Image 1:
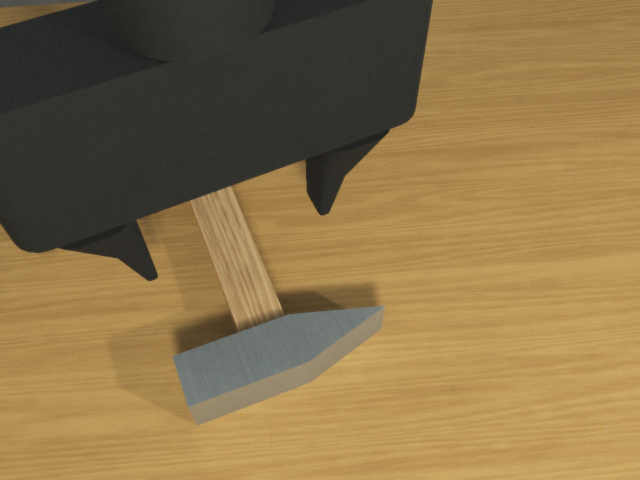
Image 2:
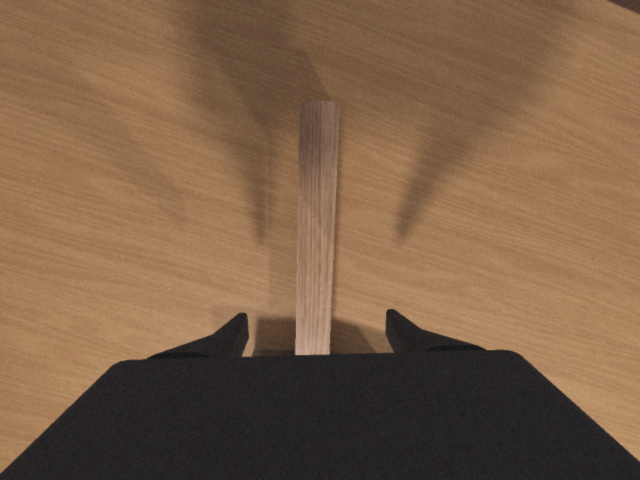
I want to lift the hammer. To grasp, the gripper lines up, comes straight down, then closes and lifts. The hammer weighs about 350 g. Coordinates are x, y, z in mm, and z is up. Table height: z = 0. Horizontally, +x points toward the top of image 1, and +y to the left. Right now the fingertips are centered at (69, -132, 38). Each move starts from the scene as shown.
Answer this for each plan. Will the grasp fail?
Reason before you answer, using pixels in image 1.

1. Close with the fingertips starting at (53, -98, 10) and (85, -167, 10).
Open fingertips: (166, 294) and (313, 237)
Their height above the table: 10 mm
Way in: clear.
The fingers overlap it by 8 mm from their tips.
Width at the pads: 21 mm
Once gripped, the pads press on it head-on.
Weight: about 350 g
Center of mass: (261, 342), 42 mm horizontally from the middle of where it's gripped
The pads can hold that.
Answer: No.

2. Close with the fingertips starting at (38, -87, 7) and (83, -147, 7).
Open fingertips: (137, 327) and (273, 243)
Their height above the table: 7 mm
Way in: clear.
The fingers overlap it by 11 mm from their tips.
Width at the pads: 21 mm
Once gripped, the pads press on it head-on.
Weight: about 350 g
Center of mass: (261, 342), 44 mm horizontally from the middle of where it's gripped
The pads can hold that.
Answer: No.
